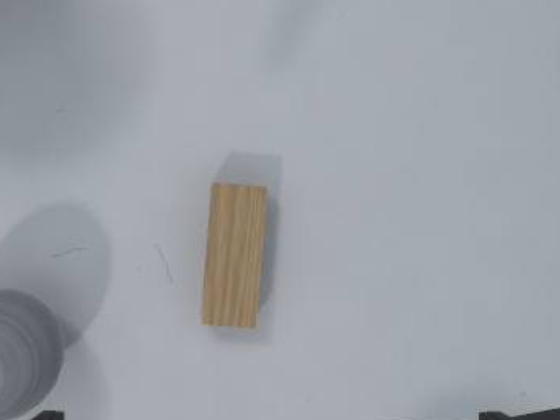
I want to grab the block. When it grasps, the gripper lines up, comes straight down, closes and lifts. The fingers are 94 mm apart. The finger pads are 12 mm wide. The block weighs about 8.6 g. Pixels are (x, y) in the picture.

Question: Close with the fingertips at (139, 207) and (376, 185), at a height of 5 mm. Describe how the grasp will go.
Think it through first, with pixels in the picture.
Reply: Way in: clear.
The fingers overlap it by 8 mm from their tips.
Width at the pads: 23 mm
Once gripped, the pads press on it about 10° from head-on.
Weight: about 8.6 g
Center of mass: (233, 253), 22 mm horizontally from the middle of where it's gripped
The pads can hold that.
Answer: It's held firmly, and lifts cleanly.
